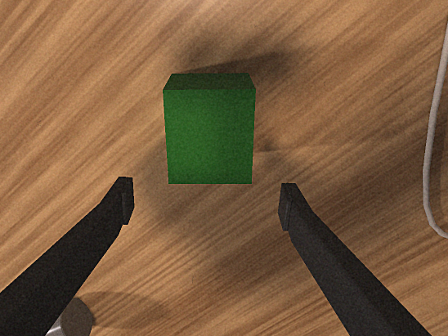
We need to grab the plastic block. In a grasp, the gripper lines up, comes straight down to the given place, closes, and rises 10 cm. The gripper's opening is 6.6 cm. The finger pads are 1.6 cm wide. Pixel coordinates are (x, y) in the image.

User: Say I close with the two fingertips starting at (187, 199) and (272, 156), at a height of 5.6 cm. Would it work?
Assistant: No
